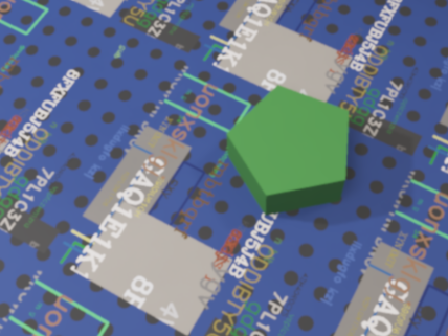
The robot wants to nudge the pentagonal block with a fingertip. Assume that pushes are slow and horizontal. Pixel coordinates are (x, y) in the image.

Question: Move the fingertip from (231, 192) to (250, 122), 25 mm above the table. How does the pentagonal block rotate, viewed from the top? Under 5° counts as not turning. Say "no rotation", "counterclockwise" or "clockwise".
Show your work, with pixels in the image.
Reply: In the image, it goes mostly up.
The center of mass is at (291, 151). Projected to the push's height, it's at (292, 143).
The push's line passes left of the center of mass.
Pushing up, left of the center of mass, turns it clockwise.
Answer: clockwise
